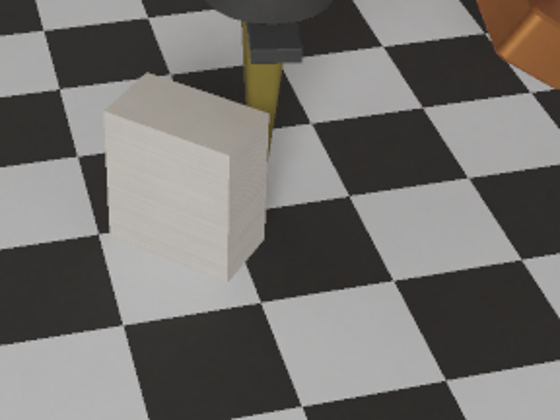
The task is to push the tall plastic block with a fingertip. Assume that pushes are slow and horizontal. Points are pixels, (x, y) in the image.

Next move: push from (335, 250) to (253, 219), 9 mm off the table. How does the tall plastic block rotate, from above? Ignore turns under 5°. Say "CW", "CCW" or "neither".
CCW
